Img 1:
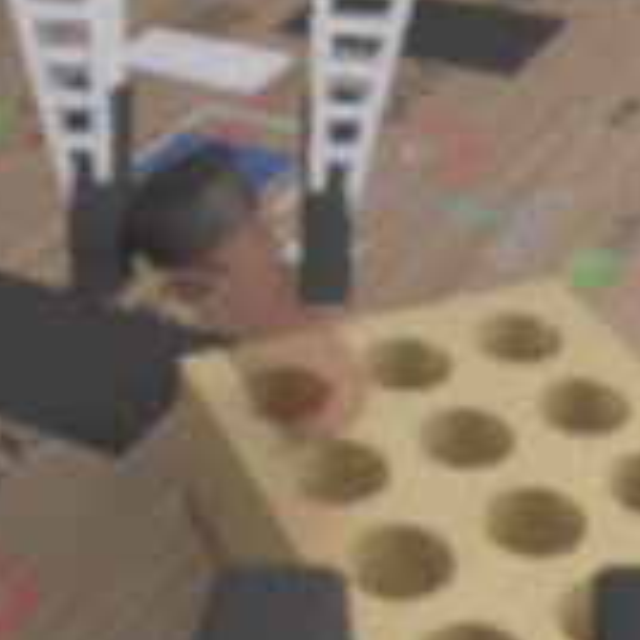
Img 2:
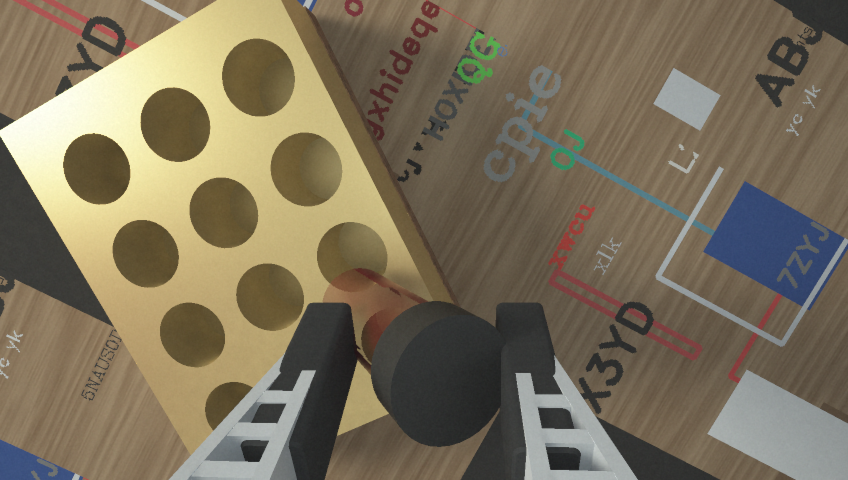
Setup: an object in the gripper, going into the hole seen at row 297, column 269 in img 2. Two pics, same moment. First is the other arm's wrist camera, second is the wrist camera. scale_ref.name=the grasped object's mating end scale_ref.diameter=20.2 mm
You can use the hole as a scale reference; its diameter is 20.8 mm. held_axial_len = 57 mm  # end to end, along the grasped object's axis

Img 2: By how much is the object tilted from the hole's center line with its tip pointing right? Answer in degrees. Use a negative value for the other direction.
-30
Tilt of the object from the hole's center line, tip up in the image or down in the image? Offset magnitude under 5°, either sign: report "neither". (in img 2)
neither
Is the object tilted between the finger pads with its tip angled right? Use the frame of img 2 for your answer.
No
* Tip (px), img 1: [328, 411]
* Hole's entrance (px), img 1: [464, 437]
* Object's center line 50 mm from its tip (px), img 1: [193, 214]
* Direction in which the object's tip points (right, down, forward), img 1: [0.43, 0.72, 0.54]
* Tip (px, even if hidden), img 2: [356, 302]
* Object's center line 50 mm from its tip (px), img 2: [436, 367]
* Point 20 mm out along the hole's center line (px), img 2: [239, 319]
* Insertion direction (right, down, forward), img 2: [0.08, -0.16, 0.98]
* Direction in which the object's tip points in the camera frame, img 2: [-0.43, -0.13, 0.89]
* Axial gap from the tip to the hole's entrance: 6 mm
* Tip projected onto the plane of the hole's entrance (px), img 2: [360, 297]
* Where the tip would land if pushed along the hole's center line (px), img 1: [328, 433]
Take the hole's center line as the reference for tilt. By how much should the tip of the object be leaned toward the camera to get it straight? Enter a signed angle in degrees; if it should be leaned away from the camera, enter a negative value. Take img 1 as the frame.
2°
